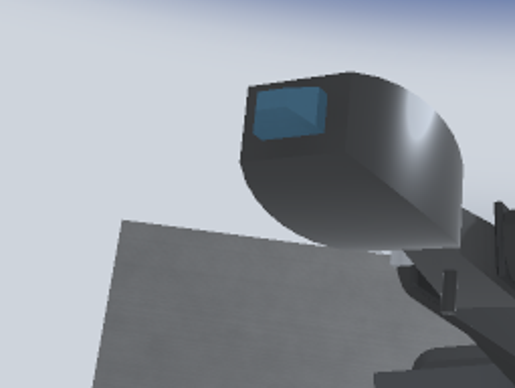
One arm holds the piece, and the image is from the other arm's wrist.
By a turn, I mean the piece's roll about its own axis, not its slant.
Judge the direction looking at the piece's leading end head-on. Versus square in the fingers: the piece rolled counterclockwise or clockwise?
clockwise
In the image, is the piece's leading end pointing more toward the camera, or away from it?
toward
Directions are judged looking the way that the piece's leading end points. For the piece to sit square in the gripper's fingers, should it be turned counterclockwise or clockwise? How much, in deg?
clockwise, 5 deg
